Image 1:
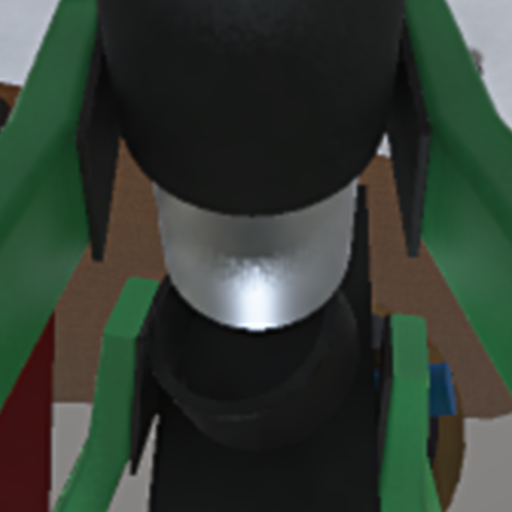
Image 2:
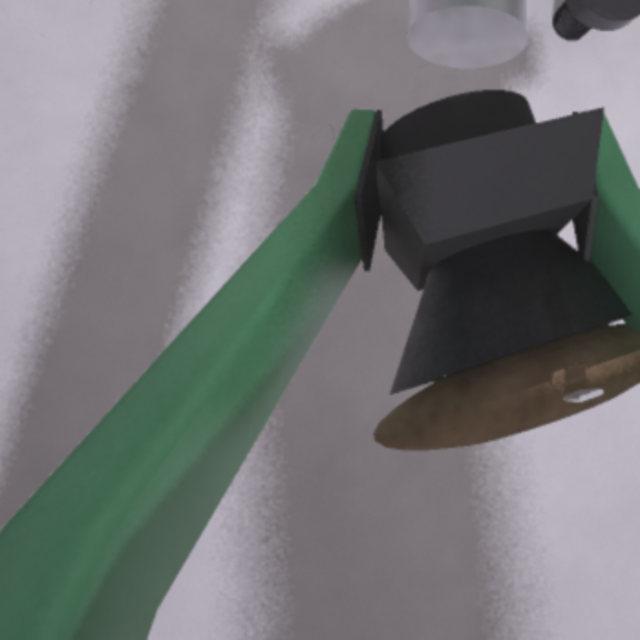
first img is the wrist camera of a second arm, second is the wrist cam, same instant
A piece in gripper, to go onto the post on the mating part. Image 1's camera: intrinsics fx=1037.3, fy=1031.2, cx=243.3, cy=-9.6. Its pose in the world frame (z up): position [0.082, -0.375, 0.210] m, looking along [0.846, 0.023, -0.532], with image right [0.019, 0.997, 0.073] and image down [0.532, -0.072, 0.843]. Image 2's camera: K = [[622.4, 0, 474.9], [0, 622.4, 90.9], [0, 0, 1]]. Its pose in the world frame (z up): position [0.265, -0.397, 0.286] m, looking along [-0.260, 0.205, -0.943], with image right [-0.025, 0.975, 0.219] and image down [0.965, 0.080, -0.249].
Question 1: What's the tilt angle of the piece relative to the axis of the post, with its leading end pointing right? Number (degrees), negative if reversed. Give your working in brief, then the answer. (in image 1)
Leading end at (239, 314)
50 mm back along its center line: (322, 436)
If it were straight, that would be at (246, 436)
The difference has a component of 75.8 px right
At about 5.41 px/mm, that's 75.8 / 5.41 = 14.0 mm
Its tail end leans asin(14.0 / 50) = 16° that way, so its leading end points left
Final answer: -16

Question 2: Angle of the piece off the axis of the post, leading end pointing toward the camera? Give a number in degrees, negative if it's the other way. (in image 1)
-1

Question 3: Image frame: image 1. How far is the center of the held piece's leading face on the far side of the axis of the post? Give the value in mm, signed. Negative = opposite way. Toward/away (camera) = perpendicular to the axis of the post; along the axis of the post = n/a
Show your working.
Image 1: leading end at (239, 314), post at (256, 240)
Image 2: leading end at (454, 127), post at (467, 39)
Let g be the gap along the axis, d the offset away from image 1's camera, and s the offset to the right in image 1
s ≈ -2.8 mm
In image 1 it looks 10.9 mm out along the axis: 0.5 g - 0.87 d - 0.02 s = 10.9
In image 2 it looks 17.0 mm out along the axis: 0.86 g + 0.5 d + 0.09 s = 17.0
Solving: g = 20.5 mm, d = -0.7 mm
Final answer: -0.7
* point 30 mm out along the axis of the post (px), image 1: (258, 336)
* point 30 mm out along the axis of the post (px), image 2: (467, 175)
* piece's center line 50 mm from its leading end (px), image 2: (537, 400)
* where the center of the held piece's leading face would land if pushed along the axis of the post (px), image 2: (454, 36)
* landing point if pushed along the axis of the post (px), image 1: (235, 245)

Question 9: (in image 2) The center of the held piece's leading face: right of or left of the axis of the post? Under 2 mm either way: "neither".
left

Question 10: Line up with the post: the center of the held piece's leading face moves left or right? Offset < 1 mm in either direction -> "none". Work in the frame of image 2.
right
